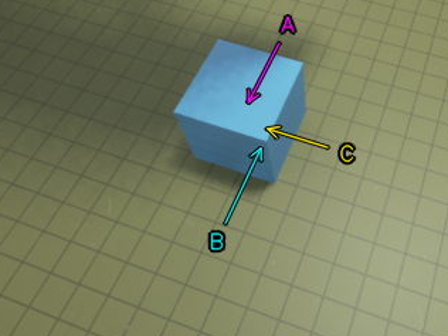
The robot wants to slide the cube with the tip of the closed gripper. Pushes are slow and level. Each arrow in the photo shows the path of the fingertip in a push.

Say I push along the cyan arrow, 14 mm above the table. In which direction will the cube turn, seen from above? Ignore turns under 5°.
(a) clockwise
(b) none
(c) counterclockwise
c
